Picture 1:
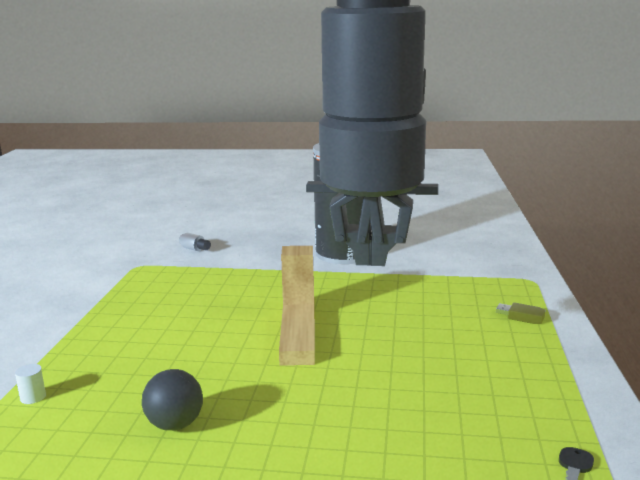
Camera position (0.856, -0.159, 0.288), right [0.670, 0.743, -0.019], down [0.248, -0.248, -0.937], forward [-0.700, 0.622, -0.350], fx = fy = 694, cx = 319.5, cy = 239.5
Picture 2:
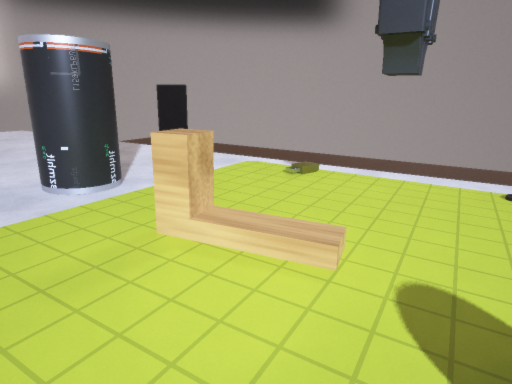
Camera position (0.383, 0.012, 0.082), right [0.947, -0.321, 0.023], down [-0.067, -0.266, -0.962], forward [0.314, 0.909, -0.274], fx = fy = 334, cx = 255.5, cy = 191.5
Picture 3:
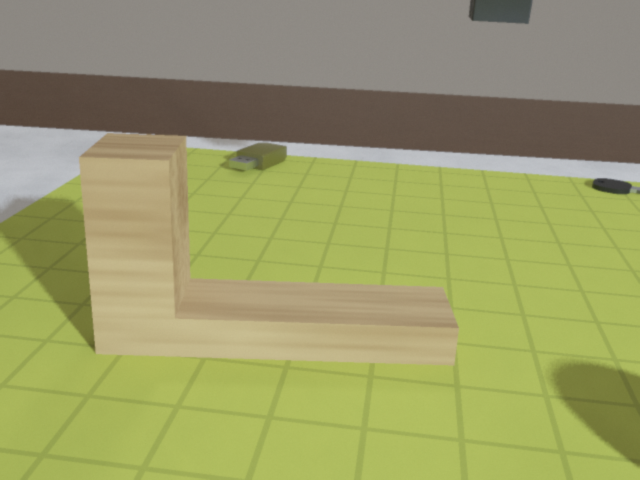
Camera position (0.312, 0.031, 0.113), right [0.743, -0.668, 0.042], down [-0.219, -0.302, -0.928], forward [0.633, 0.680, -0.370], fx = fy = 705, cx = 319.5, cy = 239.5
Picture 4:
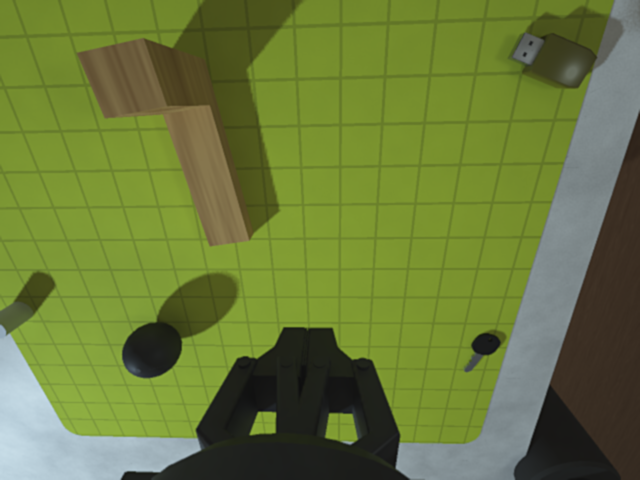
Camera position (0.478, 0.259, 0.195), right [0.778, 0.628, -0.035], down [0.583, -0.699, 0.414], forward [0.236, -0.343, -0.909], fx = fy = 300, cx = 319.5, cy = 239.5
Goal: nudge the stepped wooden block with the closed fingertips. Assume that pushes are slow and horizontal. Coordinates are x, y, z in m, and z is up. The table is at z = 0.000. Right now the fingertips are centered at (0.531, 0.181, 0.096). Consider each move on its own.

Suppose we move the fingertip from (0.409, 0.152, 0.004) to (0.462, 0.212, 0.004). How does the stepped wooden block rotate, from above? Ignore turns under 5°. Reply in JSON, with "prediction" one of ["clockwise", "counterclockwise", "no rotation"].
{"prediction": "counterclockwise"}

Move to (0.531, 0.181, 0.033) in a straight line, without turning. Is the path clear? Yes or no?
Yes

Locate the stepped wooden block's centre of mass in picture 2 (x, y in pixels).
(218, 203)

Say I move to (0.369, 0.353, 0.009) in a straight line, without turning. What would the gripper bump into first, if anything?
The can

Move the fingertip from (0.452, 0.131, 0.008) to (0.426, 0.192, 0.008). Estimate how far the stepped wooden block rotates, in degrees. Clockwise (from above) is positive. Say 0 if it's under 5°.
-36

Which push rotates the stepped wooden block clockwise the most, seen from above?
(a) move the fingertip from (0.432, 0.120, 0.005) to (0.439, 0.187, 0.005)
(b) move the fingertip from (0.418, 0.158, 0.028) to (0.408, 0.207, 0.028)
(b)

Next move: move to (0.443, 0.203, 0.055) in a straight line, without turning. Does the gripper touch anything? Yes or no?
No

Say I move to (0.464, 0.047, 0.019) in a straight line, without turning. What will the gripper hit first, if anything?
The ball

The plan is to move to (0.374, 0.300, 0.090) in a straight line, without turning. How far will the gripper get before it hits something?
All the way
